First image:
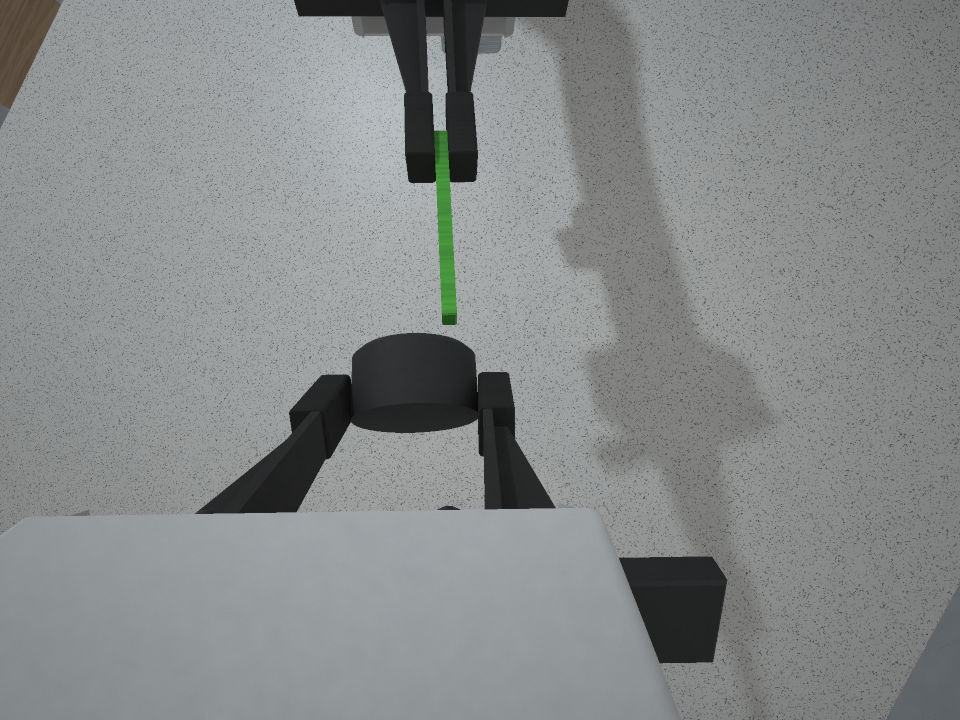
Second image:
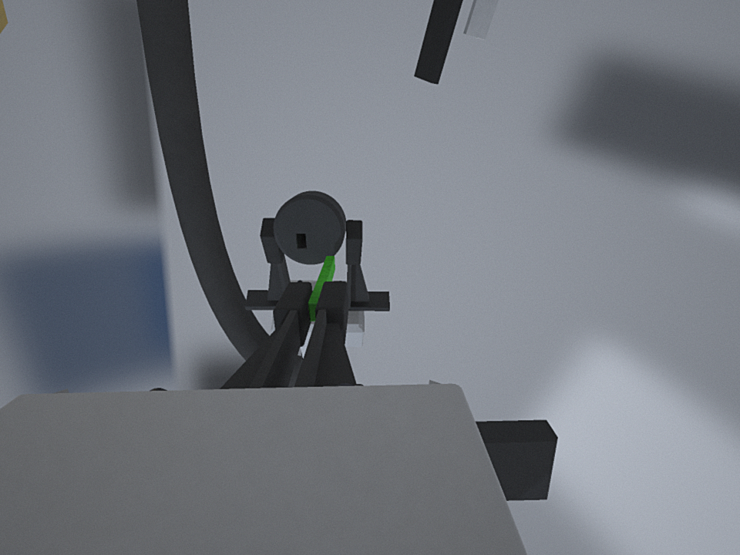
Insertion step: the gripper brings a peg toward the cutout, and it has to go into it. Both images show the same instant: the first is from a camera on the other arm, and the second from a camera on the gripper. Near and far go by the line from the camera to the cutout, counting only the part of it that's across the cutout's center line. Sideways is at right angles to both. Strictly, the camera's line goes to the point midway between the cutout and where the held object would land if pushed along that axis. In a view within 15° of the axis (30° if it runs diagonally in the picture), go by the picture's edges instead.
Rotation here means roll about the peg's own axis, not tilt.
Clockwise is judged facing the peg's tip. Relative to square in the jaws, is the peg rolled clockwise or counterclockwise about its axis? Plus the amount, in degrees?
0°

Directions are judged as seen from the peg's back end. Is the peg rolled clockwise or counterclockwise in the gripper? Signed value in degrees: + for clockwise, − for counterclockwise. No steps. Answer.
0
